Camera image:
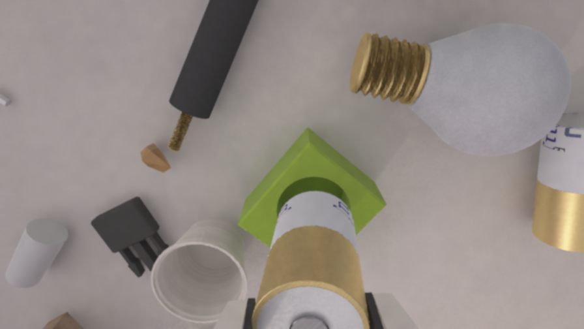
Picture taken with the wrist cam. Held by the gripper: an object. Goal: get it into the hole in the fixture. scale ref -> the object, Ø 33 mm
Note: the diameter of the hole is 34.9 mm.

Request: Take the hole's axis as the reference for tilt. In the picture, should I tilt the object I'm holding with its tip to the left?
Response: Yes
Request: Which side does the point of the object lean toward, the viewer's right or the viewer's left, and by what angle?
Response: The viewer's right, 4.1°
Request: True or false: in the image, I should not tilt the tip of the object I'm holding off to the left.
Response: False
